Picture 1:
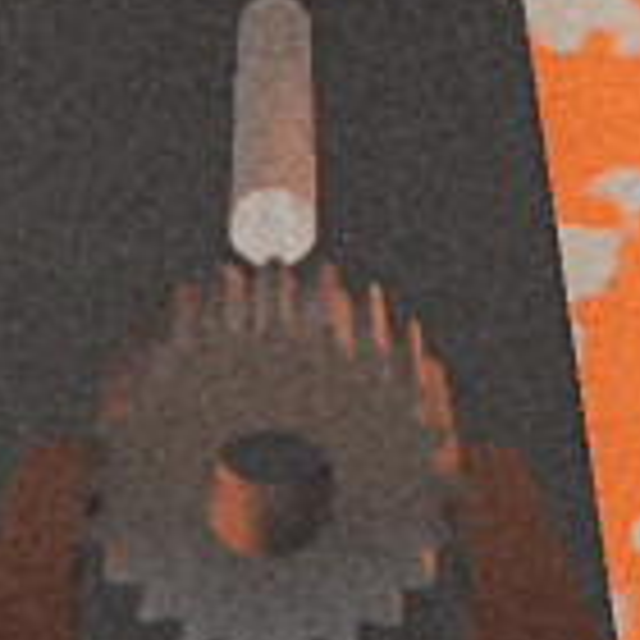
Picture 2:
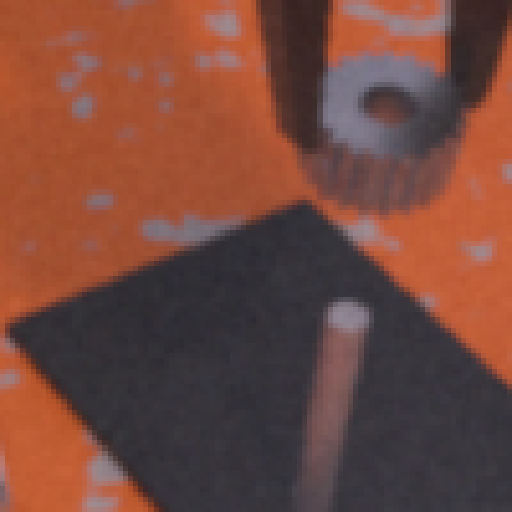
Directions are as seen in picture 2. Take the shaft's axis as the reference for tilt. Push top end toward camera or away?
away
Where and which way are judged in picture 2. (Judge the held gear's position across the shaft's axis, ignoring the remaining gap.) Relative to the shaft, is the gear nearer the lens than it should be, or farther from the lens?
Farther
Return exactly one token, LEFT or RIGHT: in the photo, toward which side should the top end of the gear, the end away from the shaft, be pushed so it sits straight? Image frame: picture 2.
LEFT
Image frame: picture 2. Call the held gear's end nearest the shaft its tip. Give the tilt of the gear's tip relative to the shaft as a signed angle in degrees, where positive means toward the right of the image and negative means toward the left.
-3.2°
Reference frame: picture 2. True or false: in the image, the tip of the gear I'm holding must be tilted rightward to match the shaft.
True
